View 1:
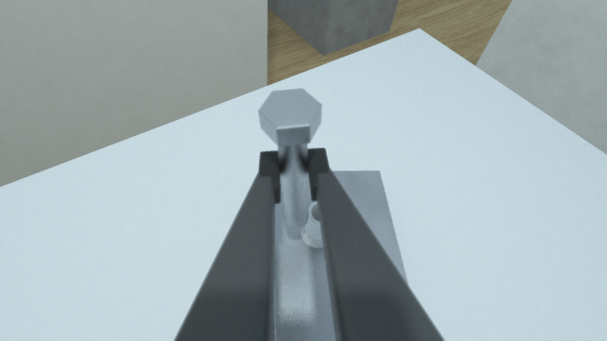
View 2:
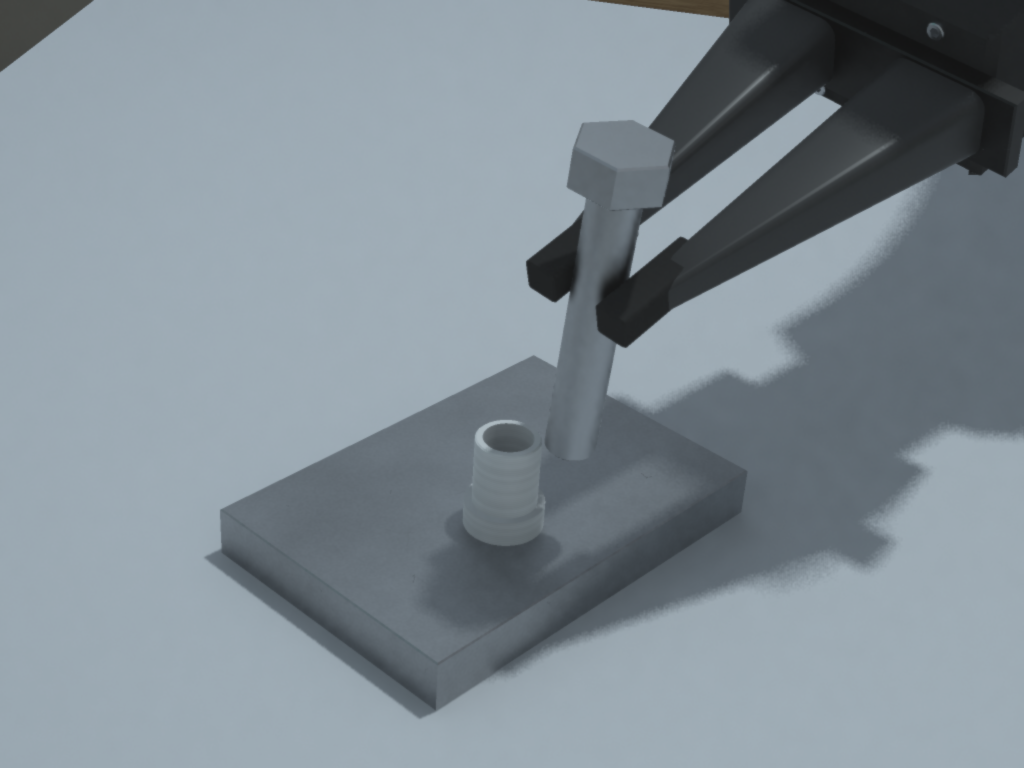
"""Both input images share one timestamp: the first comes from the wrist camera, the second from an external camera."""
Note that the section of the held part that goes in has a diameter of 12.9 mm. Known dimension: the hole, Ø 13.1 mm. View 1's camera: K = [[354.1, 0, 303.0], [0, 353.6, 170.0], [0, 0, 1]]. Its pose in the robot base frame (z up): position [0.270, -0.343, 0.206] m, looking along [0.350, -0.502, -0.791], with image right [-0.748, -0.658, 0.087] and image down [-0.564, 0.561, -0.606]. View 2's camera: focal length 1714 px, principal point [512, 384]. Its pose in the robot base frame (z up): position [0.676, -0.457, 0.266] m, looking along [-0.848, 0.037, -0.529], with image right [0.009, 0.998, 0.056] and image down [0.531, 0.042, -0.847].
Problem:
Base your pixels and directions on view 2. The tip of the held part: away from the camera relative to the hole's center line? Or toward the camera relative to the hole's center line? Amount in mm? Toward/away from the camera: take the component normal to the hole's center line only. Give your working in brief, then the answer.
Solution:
View 2: tip at [569, 447], hole at [508, 437]
View 1: tip at [297, 219], hole at [322, 212]
Let g be the gap along the axis, d the offset away from view 2's camera, and s the offset to the right in view 2
s ≈ 15.3 mm
In view 2 it looks -1.4 mm out along the axis: 0.83 g + 0.56 d - 0.01 s = -1.4
In view 1 it looks -12.8 mm across the axis (right is positive): 0.86 d - 0.52 s = -12.8
Solving: g = 2.3 mm, d = -5.6 mm
Answer: 5.6 mm toward
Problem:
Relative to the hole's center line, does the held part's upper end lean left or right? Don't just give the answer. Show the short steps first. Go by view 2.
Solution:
Tip at [569, 447]
50 mm back along its center line: [600, 278]
If it were straight, that would be at [585, 268]
The difference has a component of 15.6 px right
At about 4.35 px/mm, that's 15.6 / 4.35 = 3.6 mm
Its upper end leans asin(3.6 / 50) = 4° that way, so its tip points left
Answer: Right
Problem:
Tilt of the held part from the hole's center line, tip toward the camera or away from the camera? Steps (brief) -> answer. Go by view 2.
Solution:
If it were straight, the held part would be seen about 56° from end-on
It's seen about 52° from end-on
Its upper end leans 56 - 52 = 4° toward the camera, so its tip points away from the camera
Answer: Away
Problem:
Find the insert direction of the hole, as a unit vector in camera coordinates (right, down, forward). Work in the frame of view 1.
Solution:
[-0.09, 0.61, 0.79]
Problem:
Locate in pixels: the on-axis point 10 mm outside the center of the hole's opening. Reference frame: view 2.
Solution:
[510, 403]
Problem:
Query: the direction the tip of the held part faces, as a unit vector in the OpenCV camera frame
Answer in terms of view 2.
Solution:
[-0.12, 0.80, 0.59]
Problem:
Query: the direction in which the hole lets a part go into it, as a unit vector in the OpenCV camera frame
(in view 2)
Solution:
[-0.06, 0.85, 0.53]
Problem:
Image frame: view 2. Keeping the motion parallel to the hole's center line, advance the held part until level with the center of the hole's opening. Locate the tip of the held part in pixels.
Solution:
[568, 455]
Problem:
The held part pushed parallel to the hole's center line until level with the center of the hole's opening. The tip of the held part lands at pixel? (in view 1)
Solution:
[296, 221]
